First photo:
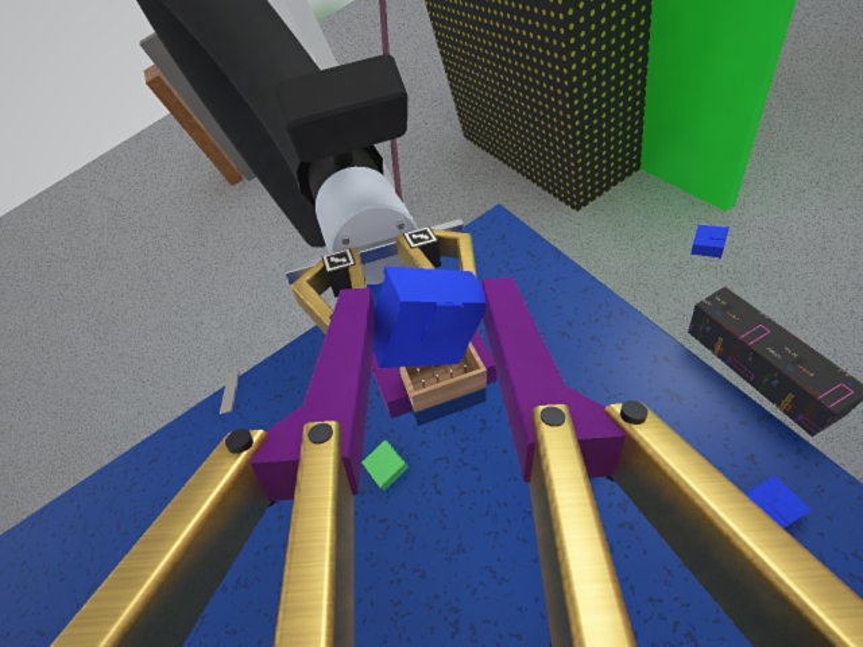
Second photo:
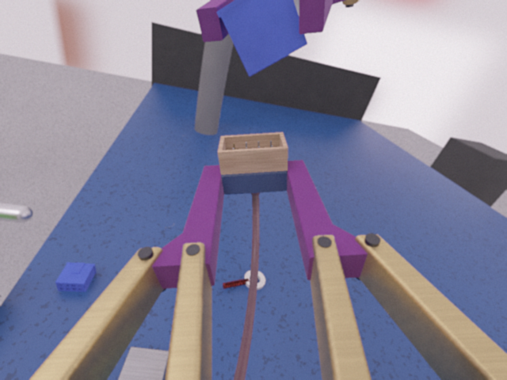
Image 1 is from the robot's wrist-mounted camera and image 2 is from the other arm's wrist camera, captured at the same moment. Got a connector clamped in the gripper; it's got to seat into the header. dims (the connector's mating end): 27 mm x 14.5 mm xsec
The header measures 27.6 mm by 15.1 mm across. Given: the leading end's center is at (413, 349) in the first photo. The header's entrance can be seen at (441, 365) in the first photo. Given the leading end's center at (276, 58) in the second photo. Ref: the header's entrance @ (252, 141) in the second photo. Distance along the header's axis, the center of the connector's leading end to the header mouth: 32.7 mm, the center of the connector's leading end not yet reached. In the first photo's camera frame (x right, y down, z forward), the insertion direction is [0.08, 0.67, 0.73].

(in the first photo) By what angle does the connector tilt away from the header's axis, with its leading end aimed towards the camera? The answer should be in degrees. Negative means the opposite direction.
6
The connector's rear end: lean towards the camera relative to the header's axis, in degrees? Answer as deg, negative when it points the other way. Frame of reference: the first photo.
-6
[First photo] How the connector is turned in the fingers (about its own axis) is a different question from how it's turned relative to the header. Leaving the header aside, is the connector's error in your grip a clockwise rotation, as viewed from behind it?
No
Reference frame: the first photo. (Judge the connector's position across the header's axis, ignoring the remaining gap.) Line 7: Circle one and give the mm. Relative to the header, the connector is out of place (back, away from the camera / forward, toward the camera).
Forward, toward the camera, 17 mm
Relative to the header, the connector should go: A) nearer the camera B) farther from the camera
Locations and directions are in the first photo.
B
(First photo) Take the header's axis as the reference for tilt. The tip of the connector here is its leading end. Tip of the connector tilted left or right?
Left
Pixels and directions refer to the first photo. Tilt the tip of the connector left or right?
Right
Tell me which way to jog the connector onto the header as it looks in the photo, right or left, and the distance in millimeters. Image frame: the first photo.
Right, 9 millimeters
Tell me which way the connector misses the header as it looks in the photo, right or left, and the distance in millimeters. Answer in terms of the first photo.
Left, 9 millimeters
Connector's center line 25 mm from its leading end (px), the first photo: (438, 287)
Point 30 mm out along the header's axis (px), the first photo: (436, 313)
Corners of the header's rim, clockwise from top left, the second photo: (224, 137), (279, 133), (283, 146), (221, 150)
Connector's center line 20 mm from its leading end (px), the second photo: (256, 9)
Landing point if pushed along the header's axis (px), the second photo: (276, 129)
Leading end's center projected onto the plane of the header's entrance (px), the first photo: (422, 404)
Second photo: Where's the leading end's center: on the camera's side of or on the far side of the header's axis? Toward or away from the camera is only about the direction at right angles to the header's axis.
Far side
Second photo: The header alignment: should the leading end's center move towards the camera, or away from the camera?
Towards
